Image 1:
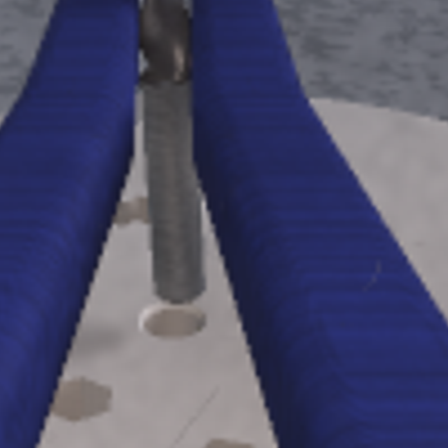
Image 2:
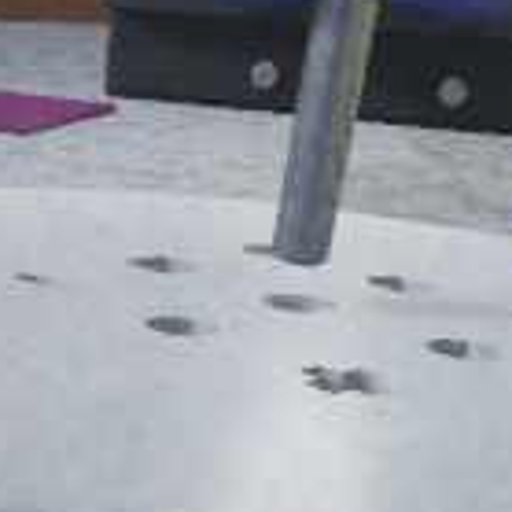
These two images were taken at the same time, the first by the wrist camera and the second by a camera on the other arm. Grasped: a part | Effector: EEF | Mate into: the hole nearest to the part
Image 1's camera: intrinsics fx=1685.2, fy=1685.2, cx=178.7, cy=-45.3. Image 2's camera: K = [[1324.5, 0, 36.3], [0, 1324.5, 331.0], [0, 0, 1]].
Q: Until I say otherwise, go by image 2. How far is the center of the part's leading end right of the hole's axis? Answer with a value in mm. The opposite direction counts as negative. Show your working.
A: Leading end at [298, 260], hole at [300, 303]
Gap along the axis ≈ 4.1 mm
Pushed straight in, it lands at [293, 300]
Its miss has a component of 7.8 px left
Scale that way ≈ 10.06 px/mm
Offset = 7.8 / 10.06 = 0.8 mm
=> -0.8
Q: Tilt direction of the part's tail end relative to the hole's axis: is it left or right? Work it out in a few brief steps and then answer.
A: Leading end at [298, 260]
20 mm back along its center line: [335, 60]
If it were straight, that would be at [324, 59]
The difference has a component of 11.6 px right
At about 10.54 px/mm, that's 11.6 / 10.54 = 1.1 mm
Its tail end leans asin(1.1 / 20) = 3° that way, so its leading end points left
=> Right
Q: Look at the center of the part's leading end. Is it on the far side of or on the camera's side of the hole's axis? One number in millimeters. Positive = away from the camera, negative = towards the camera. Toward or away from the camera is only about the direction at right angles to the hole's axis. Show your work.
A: Image 2: leading end at [298, 260], hole at [300, 303]
Image 1: leading end at [180, 293], hole at [172, 319]
Let g be the gap along the axis, d the offset away from image 2's camera, and s the offset to the right in image 2
s ≈ -0.8 mm
In image 2 it looks 4.3 mm out along the axis: 0.97 g + 0.23 d = 4.3
In image 1 it looks 2.9 mm out along the axis: 0.85 g - 0.53 d - 0.02 s = 2.9
Solving: g = 4.1 mm, d = 1.2 mm
=> 1.2
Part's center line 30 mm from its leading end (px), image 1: [164, 46]
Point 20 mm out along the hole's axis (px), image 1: [172, 160]
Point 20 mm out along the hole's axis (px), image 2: [326, 103]
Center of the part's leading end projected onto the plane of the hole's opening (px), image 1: [180, 324]
